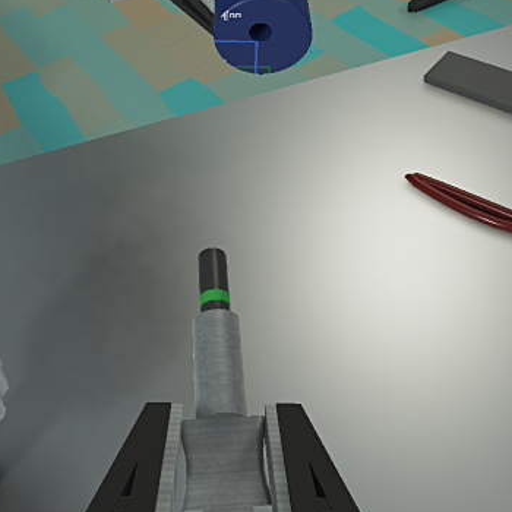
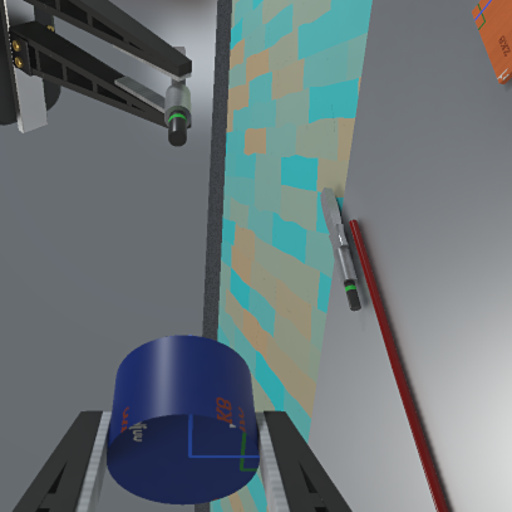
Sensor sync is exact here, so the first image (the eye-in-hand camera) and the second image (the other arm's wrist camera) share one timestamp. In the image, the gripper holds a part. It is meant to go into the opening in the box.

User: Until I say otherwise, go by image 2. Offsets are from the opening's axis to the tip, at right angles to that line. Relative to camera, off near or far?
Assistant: Near

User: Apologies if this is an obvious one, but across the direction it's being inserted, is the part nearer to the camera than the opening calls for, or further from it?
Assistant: nearer

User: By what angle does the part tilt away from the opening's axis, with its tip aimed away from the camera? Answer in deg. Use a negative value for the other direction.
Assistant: -4

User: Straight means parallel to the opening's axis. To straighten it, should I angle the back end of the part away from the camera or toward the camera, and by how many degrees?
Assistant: Toward the camera, 4 degrees
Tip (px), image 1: [212, 255]
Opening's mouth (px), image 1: [260, 32]
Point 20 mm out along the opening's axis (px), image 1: [263, 83]
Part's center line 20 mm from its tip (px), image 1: [218, 357]
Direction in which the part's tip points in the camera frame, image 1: [-0.06, -0.65, 0.75]
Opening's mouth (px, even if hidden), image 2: [173, 377]
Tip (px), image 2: [177, 138]
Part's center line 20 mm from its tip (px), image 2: [177, 108]
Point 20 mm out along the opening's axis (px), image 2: [175, 299]
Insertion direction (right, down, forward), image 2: [0.01, 0.49, -0.87]
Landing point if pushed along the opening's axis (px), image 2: [171, 335]
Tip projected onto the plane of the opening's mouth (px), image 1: [216, 31]
